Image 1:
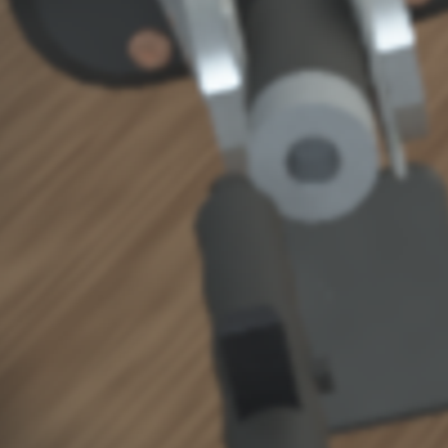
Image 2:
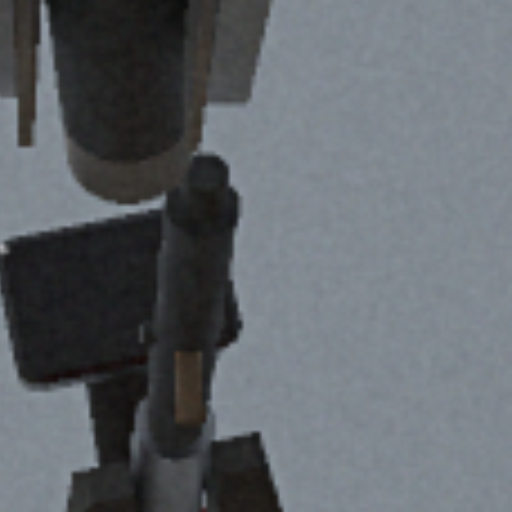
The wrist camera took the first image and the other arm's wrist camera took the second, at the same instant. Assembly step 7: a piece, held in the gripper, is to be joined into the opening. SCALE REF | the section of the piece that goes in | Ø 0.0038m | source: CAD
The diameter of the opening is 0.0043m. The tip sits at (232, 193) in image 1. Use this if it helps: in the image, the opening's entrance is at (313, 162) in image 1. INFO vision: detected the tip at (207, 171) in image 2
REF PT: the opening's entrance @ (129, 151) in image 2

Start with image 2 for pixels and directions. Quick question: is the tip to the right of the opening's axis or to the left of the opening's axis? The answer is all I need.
Right
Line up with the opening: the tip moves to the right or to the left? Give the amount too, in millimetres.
Left, 6.2 mm
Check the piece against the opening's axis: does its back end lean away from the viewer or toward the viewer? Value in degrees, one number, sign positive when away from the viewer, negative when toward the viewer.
-2
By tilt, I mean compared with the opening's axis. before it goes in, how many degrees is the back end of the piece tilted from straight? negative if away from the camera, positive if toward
+2°
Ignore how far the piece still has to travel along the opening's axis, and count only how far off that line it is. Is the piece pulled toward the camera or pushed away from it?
pushed
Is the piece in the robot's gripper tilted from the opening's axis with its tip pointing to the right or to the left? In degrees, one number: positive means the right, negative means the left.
5
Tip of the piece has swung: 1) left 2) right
2
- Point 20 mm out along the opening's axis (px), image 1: (322, 284)
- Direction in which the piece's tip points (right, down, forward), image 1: [-0.07, -0.40, 0.91]
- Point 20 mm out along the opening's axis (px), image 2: (139, 272)
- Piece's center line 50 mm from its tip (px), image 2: (173, 435)
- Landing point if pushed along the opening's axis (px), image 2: (206, 140)
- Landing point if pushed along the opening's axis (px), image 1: (232, 167)
